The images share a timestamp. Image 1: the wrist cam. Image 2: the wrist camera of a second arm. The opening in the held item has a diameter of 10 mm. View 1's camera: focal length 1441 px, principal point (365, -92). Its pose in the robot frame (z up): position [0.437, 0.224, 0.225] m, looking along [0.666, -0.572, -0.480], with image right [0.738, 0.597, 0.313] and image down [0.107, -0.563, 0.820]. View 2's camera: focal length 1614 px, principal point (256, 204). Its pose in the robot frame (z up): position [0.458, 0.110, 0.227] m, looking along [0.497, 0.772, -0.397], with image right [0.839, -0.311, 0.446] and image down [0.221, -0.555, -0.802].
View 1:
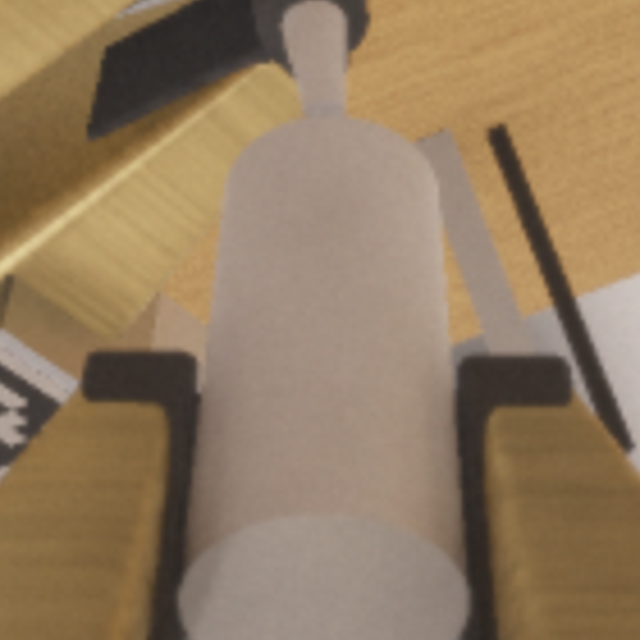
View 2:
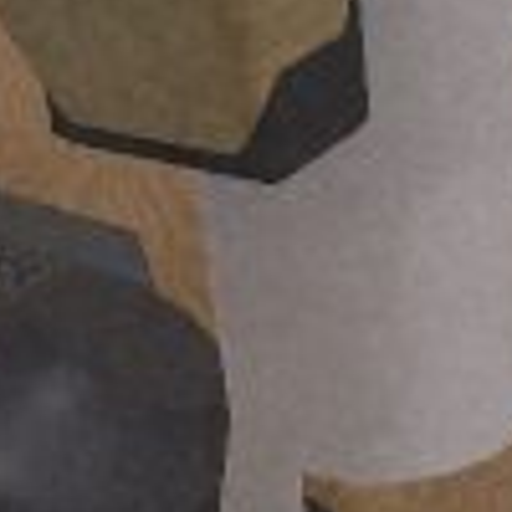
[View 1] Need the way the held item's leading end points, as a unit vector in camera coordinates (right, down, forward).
[-0.01, -0.52, 0.86]

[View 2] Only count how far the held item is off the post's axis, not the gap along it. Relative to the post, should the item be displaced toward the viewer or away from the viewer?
Away from the viewer

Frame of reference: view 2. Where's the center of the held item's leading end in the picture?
(387, 394)

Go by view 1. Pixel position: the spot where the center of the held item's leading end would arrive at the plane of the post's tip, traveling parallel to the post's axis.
(329, 185)

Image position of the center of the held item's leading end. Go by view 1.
(331, 196)

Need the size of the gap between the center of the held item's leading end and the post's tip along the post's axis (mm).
1.0

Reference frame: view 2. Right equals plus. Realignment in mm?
-5.6 mm

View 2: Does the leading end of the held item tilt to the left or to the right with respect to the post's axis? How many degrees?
7° right

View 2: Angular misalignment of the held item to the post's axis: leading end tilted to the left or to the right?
Right

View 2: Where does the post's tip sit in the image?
(264, 372)

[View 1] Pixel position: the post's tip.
(325, 114)

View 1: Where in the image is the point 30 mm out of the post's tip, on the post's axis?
(384, 567)

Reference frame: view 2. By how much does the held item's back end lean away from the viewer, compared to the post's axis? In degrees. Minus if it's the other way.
-3

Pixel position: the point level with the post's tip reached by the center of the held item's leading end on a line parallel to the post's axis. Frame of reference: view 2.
(386, 414)

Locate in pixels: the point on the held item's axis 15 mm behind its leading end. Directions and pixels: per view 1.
(328, 380)
